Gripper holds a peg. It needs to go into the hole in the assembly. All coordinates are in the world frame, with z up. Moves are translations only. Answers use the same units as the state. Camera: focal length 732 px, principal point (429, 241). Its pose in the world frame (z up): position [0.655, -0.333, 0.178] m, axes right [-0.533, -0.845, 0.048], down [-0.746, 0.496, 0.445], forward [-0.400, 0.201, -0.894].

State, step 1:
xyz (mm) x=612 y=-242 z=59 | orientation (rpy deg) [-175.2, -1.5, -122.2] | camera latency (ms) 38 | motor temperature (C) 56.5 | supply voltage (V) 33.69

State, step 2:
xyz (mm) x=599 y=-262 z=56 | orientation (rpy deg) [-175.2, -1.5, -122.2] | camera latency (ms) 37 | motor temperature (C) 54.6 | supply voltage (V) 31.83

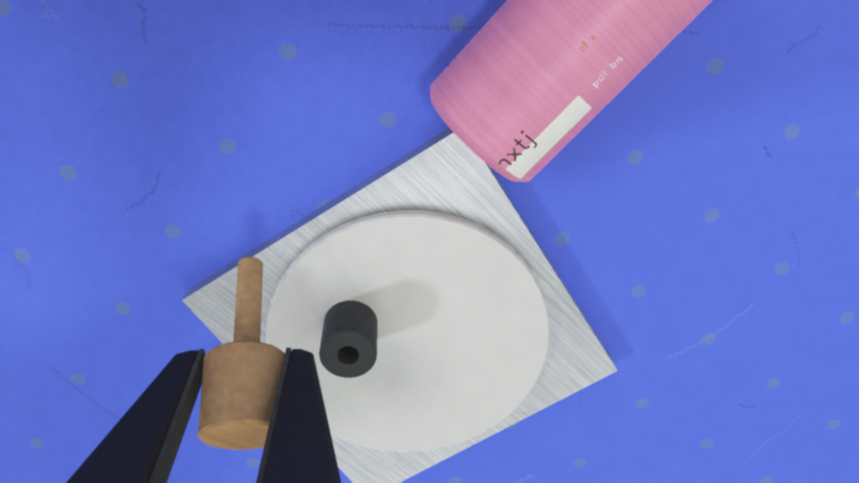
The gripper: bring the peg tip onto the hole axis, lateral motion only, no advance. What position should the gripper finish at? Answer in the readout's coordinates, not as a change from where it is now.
x=560 y=-260 z=56
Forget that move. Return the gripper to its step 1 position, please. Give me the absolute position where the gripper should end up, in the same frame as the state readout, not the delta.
x=612 y=-242 z=59
